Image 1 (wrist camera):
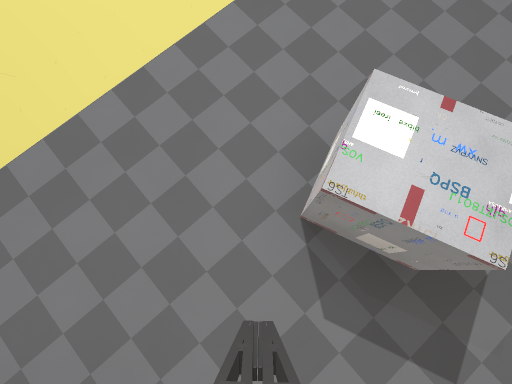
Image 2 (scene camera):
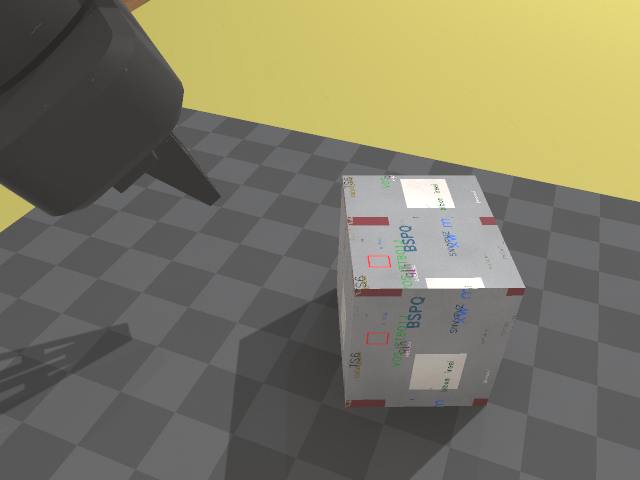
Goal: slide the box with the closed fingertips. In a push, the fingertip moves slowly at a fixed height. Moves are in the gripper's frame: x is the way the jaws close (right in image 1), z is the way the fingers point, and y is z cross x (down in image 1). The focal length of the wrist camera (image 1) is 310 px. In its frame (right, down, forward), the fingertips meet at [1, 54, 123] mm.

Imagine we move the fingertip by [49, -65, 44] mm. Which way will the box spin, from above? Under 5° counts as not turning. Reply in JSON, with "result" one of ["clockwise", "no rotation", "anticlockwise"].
{"result": "clockwise"}
